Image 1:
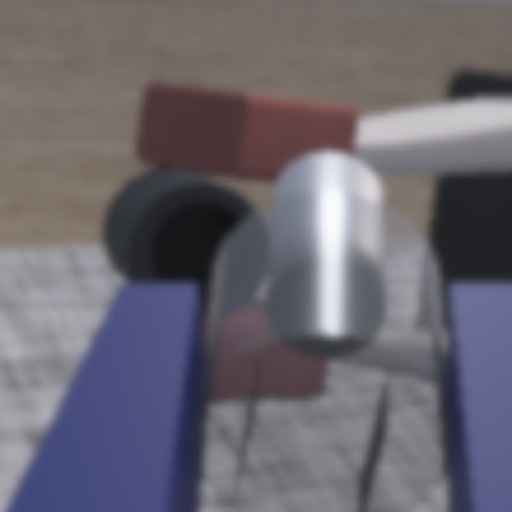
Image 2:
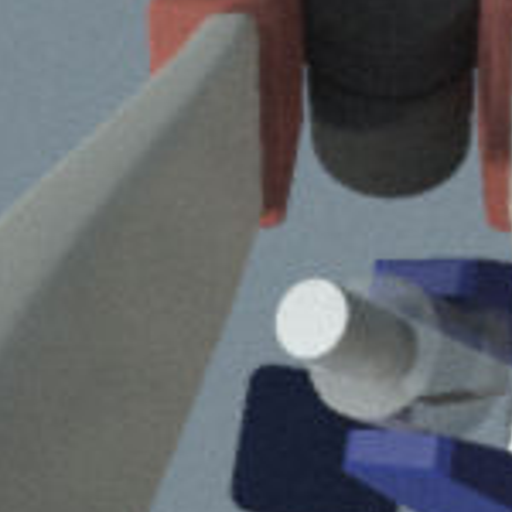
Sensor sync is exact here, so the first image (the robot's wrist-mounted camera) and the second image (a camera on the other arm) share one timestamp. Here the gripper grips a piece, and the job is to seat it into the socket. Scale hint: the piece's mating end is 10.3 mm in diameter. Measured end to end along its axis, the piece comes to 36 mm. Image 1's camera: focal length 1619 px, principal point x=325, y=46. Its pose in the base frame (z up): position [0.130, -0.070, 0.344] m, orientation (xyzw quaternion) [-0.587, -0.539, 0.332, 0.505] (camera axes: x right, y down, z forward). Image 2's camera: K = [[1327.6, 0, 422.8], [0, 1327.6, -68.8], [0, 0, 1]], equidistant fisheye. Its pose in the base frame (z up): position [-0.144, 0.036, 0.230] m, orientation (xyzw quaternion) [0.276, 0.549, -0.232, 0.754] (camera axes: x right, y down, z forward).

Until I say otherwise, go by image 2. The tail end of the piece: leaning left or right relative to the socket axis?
Right

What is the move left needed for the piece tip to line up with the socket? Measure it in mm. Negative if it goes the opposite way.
-10.1

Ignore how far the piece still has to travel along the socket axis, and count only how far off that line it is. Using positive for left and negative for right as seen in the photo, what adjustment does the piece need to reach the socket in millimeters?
-10.1 mm

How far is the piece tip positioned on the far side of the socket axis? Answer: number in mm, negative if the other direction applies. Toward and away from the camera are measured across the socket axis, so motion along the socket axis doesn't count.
-3.7

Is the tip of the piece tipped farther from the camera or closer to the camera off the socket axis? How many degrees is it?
10° closer

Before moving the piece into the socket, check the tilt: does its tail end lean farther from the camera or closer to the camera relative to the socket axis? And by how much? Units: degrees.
10° farther
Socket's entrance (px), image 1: x=201, y=253
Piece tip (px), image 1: x=327, y=197
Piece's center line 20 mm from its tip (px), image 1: x=325, y=319
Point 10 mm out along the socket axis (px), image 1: x=219, y=264
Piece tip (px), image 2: x=310, y=317
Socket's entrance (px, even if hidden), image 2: x=391, y=133
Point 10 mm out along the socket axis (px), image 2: x=391, y=187
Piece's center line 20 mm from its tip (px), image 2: x=388, y=353
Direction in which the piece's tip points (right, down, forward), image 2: [-0.45, -0.47, -0.76]
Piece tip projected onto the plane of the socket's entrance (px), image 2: x=293, y=168
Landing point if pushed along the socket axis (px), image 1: x=251, y=172

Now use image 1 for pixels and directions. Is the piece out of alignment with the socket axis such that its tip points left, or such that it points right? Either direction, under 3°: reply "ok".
Right
